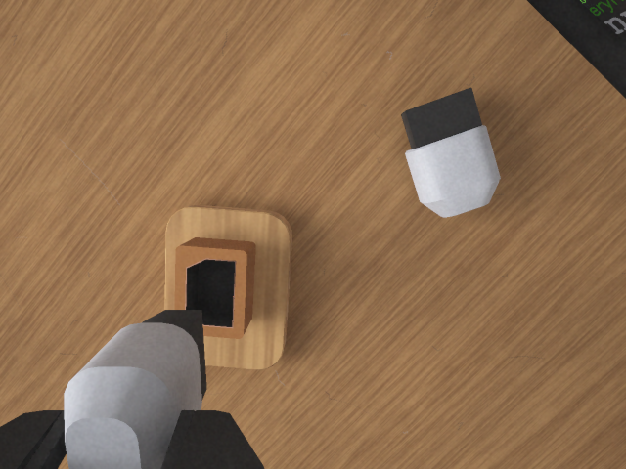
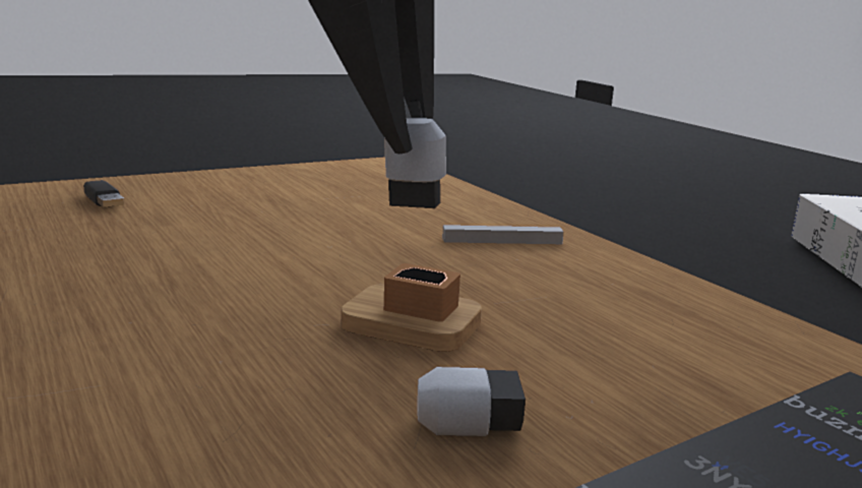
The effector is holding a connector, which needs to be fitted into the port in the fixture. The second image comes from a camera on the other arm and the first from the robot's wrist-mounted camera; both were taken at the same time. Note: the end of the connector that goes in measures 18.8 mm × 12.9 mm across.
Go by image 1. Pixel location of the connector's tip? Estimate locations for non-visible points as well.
(175, 349)

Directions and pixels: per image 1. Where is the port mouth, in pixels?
(210, 293)

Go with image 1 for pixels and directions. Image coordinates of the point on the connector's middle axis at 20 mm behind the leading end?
(138, 406)

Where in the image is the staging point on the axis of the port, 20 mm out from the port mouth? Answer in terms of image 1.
(186, 317)

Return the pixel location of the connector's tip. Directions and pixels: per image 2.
(417, 203)

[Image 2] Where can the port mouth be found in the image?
(422, 275)

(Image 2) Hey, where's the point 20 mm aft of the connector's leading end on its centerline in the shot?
(415, 153)

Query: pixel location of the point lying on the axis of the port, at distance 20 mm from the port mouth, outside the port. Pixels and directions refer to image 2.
(425, 228)

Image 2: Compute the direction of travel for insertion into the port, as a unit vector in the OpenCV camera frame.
[-0.05, 0.95, 0.31]

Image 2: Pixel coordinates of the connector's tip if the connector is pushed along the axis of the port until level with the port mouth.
(414, 274)

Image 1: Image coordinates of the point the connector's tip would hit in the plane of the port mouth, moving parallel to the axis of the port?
(213, 305)

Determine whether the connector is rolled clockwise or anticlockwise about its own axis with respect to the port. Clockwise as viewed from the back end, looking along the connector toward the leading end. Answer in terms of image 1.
anticlockwise

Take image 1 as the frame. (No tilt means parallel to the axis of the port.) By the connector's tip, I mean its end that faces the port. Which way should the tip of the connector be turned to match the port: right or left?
Right

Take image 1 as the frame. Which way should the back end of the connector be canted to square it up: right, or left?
It should be canted left.

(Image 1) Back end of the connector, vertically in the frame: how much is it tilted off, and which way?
4.0°, down

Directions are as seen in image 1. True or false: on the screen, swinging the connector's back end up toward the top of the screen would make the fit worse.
False

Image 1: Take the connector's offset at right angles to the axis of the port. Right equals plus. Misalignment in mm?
0.7 mm

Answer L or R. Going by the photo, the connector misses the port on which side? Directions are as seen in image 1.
R

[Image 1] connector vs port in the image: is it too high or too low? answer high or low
low

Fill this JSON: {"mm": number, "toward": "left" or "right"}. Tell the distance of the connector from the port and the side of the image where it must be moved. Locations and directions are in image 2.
{"mm": 3.6, "toward": "right"}

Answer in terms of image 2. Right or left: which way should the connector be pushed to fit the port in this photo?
It should be pushed to the right.

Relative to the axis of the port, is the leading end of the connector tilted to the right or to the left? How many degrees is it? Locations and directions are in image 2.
4.5° right
